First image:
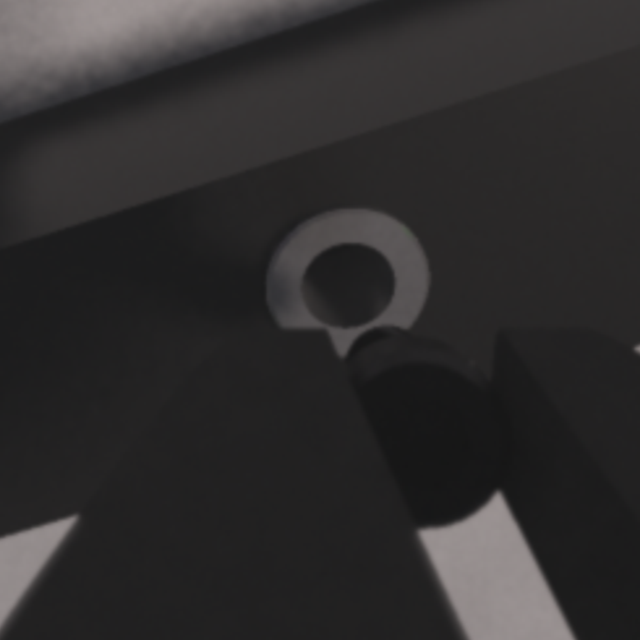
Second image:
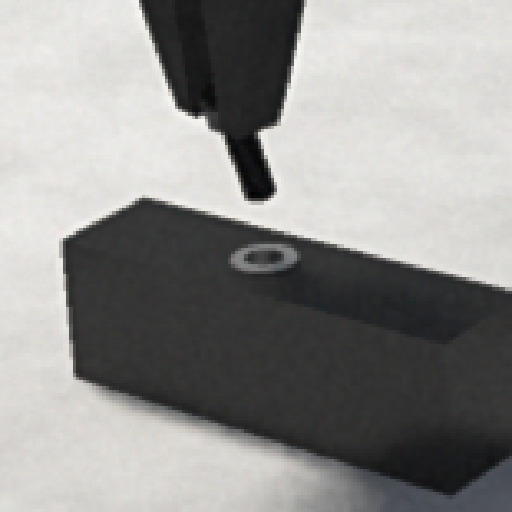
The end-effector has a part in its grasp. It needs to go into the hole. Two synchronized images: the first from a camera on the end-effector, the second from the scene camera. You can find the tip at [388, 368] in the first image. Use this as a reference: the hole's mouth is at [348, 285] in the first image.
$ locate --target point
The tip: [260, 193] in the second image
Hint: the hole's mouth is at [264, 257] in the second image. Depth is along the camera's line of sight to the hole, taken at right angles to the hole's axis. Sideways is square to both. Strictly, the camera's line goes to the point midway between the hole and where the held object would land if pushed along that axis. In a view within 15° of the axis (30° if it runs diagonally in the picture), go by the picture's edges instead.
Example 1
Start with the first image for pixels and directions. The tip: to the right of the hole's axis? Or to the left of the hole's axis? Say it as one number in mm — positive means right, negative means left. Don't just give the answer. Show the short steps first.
Tip at [388, 368], hole at [348, 285]
Gap along the axis ≈ 15.8 mm
Pushed straight in, it lands at [352, 289]
Its miss has a component of 2.7 px right
Scale that way ≈ 10.35 px/mm
Offset = 2.7 / 10.35 = 0.3 mm
Answer: +0.3

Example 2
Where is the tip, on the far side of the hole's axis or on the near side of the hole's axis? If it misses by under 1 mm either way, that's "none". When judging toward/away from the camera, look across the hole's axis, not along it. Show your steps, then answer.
The first image: tip at [388, 368], hole at [348, 285]
The second image: tip at [260, 193], hole at [264, 257]
Let g be the gap along the axis, d the offset away from the first image's camera, and s the offset to the right in the first image
s ≈ 0.3 mm
In the first image it looks 7.9 mm out along the axis: 0.47 g + 0.88 d = 7.9
In the second image it looks 14.7 mm out along the axis: 0.92 g + 0.33 d + 0.22 s = 14.7
Solving: g = 15.7 mm, d = 0.6 mm
Answer: none

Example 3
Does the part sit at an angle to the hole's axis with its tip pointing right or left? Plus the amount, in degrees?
0°

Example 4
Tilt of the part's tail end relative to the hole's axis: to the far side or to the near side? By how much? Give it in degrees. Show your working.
Tip at [388, 368]
30 mm back along its center line: [419, 438]
If it were straight, that would be at [482, 579]
The difference has a component of 135.3 px to the near side
At about 12.38 px/mm, that's 135.3 / 12.38 = 10.9 mm
Its tail end leans asin(10.9 / 30) = 21° that way, so its tip points to the far side
Answer: near side, 21°
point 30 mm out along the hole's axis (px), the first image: [421, 451]
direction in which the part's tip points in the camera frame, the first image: [0.14, 0.03, 0.99]
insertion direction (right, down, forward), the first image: [-0.01, -0.30, 0.95]
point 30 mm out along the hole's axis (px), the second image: [256, 136]
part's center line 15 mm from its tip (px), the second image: [243, 144]
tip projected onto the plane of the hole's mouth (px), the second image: [265, 256]

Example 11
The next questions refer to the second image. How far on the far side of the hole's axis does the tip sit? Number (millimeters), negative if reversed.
+0.6

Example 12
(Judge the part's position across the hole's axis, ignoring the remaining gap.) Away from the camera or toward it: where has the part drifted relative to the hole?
Away from it
